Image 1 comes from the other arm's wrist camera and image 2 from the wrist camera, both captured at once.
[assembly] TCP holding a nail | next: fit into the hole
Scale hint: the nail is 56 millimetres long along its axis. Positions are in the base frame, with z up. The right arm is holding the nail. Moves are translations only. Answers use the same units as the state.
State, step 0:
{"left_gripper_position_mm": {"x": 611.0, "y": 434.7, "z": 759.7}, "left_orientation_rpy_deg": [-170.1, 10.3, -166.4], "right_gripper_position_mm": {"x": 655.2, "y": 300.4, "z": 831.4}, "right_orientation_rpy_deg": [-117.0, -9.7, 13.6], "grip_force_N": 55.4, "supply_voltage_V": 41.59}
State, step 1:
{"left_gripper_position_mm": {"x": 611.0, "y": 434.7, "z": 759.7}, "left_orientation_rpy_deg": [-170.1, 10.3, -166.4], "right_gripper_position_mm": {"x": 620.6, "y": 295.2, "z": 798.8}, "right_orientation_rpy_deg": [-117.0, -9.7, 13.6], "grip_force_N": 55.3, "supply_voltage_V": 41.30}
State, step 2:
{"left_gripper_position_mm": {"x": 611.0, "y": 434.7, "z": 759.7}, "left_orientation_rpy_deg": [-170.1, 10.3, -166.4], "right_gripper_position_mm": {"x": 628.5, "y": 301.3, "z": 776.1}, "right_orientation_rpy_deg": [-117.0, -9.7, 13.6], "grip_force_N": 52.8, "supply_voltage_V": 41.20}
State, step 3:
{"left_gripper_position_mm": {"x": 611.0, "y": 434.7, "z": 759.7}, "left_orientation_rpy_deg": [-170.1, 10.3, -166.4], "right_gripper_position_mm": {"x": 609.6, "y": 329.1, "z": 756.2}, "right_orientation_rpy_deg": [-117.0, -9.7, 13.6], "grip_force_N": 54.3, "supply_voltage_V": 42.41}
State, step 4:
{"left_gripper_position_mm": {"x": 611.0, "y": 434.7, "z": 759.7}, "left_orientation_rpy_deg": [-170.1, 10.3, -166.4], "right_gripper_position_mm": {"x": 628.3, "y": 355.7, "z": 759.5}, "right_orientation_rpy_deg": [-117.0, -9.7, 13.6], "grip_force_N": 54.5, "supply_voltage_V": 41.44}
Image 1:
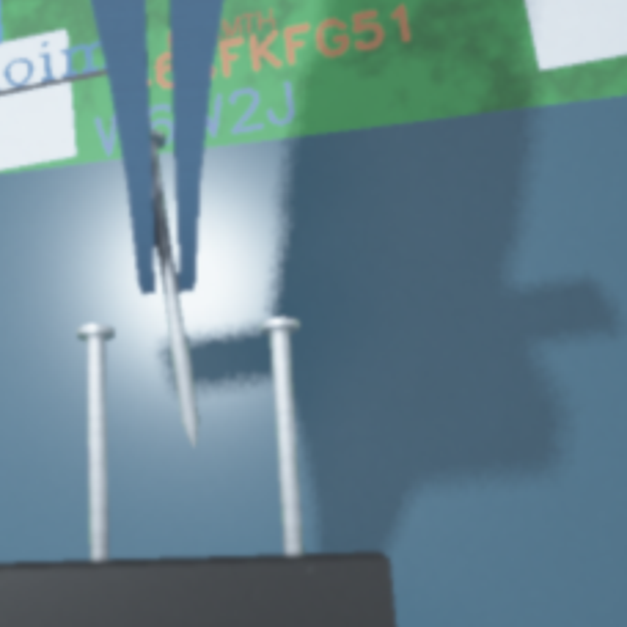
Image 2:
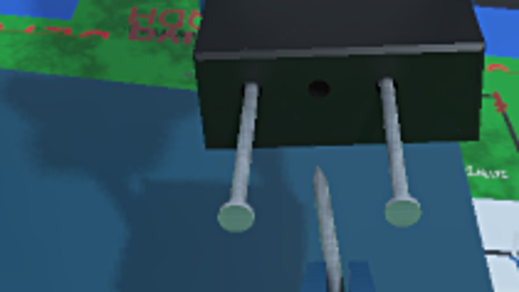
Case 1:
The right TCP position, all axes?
{"x": 628.3, "y": 355.7, "z": 759.5}
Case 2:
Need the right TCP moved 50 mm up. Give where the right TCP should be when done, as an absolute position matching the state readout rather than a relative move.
{"x": 628.3, "y": 355.7, "z": 809.5}
